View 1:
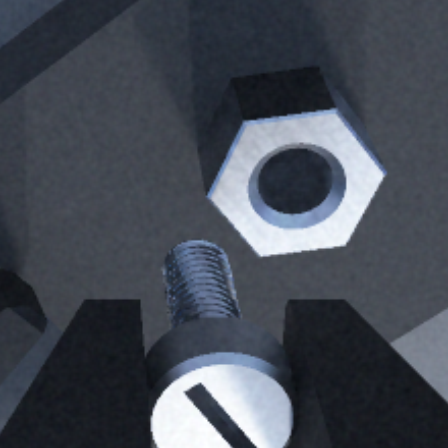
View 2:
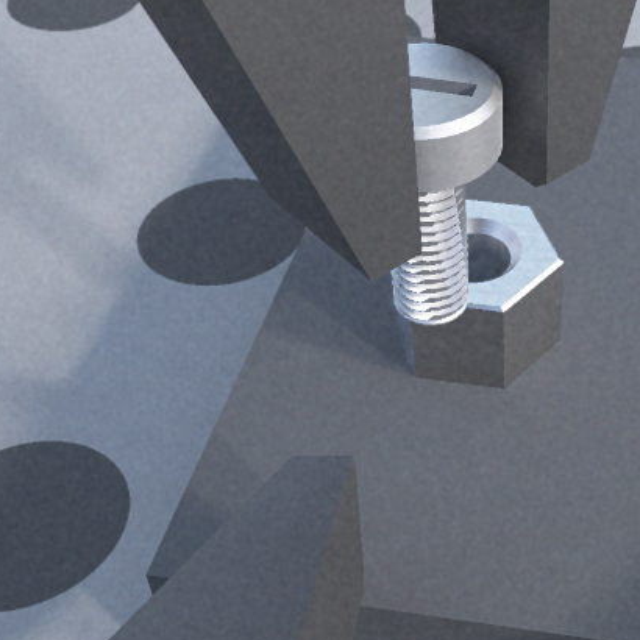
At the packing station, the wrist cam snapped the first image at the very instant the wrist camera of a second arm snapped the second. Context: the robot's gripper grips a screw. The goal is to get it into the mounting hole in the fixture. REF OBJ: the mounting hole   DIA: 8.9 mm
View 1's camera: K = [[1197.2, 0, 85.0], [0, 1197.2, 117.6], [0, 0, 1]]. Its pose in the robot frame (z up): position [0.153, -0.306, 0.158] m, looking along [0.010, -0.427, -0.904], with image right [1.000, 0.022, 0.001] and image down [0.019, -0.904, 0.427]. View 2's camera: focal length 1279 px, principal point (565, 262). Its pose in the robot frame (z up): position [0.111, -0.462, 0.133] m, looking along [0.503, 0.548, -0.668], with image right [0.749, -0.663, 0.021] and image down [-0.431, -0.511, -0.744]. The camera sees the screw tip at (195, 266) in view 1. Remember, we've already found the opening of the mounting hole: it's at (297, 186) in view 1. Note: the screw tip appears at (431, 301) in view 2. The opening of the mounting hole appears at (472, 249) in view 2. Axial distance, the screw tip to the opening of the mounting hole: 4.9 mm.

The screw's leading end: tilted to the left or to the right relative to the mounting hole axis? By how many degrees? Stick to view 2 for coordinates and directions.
0 deg
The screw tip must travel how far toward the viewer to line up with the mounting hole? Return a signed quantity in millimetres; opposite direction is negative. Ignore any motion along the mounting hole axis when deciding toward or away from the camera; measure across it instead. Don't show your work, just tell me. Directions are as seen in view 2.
-13.5
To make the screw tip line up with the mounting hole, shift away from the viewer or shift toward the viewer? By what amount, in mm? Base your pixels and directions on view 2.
13.5 mm away
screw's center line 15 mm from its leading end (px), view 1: (208, 343)
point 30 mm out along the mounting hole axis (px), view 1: (347, 338)
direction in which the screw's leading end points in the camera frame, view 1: [-0.01, -0.43, 0.90]
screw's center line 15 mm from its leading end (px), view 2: (425, 190)
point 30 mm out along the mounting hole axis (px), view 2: (464, 26)
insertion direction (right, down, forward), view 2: [-0.02, 0.74, 0.67]
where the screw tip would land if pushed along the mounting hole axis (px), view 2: (433, 333)
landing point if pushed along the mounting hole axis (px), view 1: (192, 244)
